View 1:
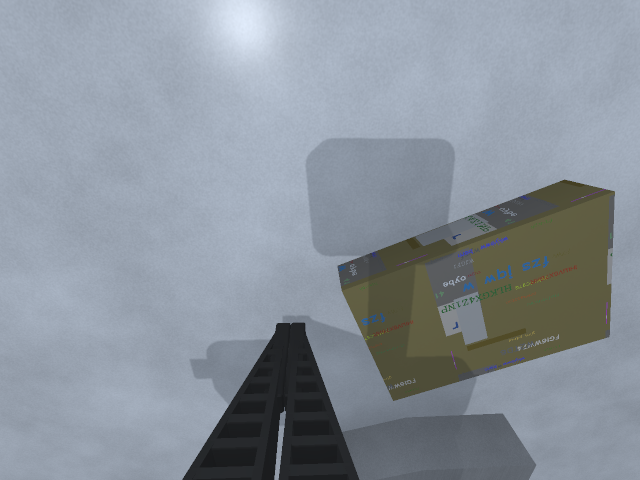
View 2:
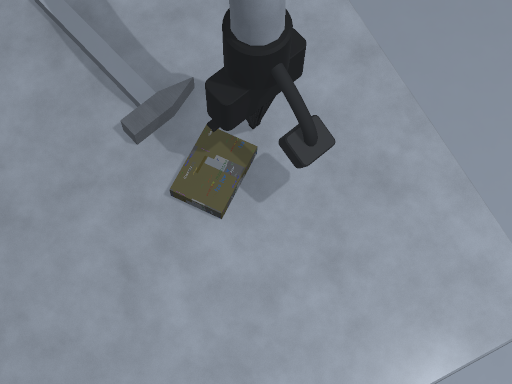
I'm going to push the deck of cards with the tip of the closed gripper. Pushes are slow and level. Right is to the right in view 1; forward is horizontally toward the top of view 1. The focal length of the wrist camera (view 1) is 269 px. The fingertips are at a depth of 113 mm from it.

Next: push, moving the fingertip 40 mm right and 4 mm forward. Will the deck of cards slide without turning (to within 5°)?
Yes.

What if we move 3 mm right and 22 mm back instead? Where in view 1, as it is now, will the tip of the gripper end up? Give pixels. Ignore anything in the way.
(301, 366)

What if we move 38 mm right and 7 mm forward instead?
(383, 314)

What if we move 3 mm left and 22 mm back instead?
(285, 367)
